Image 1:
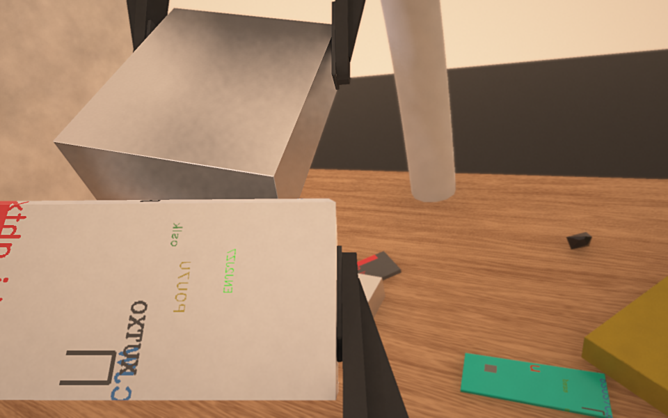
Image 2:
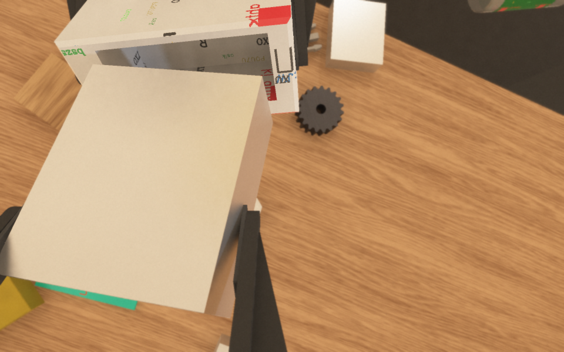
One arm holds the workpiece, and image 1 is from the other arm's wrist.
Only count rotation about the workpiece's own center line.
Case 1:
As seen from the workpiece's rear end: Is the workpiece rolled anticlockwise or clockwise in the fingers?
Anticlockwise

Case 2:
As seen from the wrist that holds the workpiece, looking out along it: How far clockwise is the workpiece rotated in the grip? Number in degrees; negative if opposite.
-7
